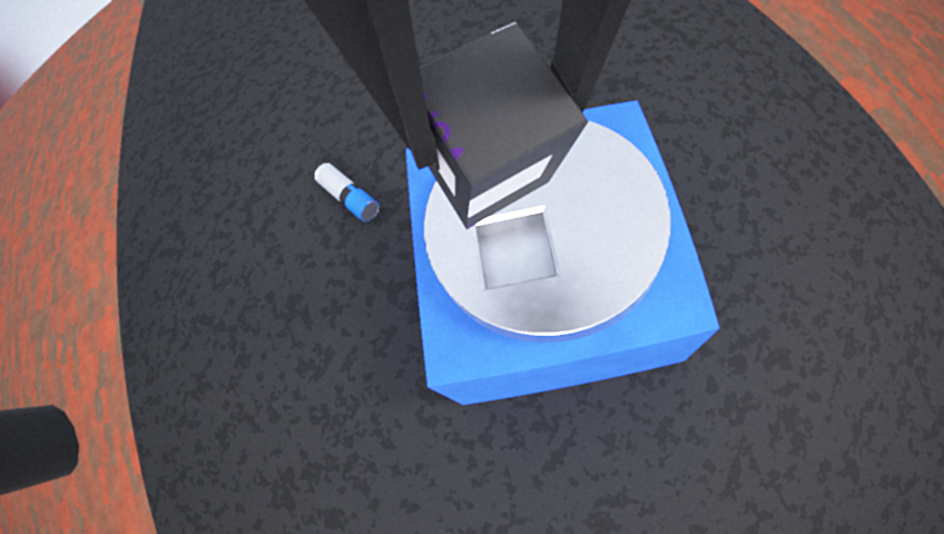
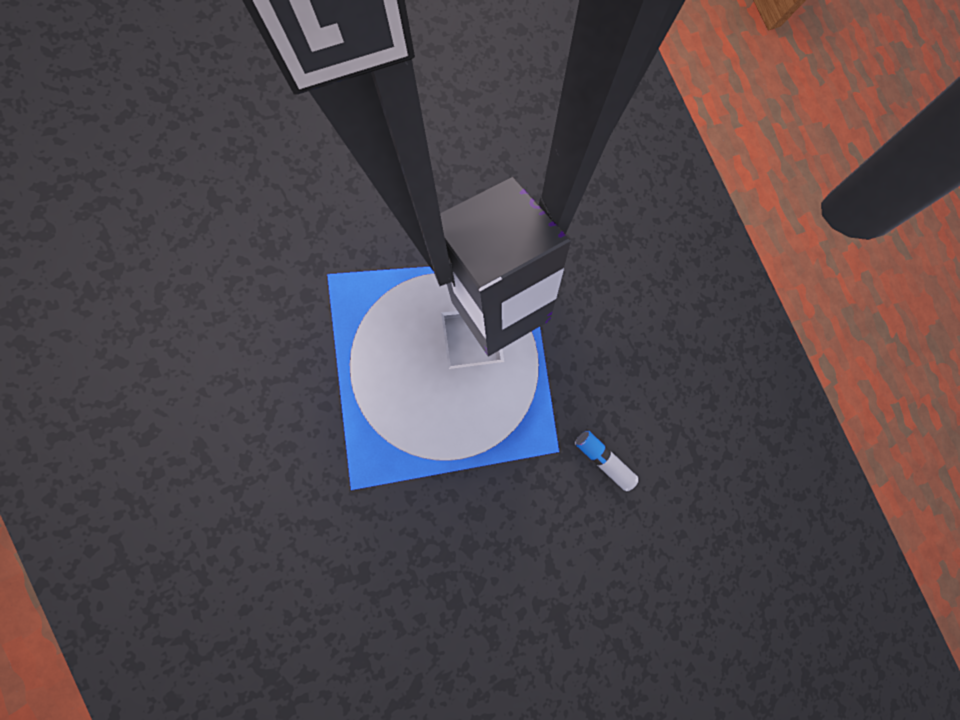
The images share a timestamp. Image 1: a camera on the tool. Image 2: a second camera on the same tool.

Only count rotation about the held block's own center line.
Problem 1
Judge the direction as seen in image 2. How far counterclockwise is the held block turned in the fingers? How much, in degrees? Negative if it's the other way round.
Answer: 10

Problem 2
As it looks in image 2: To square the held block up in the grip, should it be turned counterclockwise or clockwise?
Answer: Clockwise

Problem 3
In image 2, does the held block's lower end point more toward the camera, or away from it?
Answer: Away

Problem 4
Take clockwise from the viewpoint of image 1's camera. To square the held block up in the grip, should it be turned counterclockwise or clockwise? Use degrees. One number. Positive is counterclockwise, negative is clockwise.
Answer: -10
